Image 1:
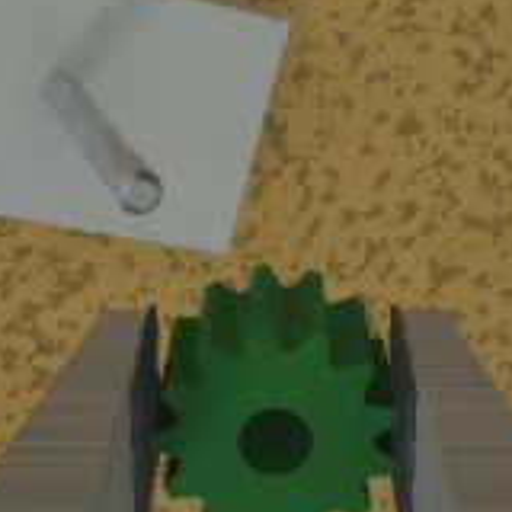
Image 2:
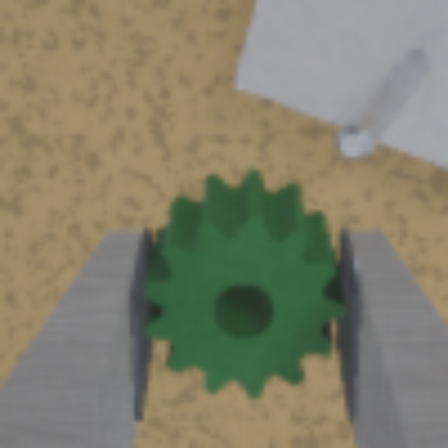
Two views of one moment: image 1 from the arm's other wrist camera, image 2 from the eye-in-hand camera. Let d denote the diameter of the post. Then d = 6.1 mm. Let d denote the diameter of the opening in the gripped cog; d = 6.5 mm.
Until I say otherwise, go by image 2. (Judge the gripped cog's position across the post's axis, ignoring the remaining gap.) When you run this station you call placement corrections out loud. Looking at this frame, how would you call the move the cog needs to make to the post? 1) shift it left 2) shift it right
2
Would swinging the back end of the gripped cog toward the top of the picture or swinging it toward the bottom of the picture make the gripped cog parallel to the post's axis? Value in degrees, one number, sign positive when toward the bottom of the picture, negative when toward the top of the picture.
-0.3
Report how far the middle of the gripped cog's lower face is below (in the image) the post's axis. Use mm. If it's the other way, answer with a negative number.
-2.0
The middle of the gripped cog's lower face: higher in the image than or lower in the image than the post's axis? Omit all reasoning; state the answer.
Higher
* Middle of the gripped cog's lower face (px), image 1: (275, 369)
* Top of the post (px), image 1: (142, 195)
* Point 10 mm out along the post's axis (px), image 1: (160, 218)
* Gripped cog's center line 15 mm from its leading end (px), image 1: (275, 439)
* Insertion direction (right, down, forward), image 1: [-0.31, -0.35, 0.88]
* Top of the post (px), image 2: (351, 146)
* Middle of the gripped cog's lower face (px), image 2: (243, 254)
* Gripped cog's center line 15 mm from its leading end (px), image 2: (243, 309)
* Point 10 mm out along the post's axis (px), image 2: (336, 164)
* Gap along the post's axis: 52.3 mm
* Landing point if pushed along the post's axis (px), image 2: (344, 133)
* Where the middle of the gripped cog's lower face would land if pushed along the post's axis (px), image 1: (151, 209)
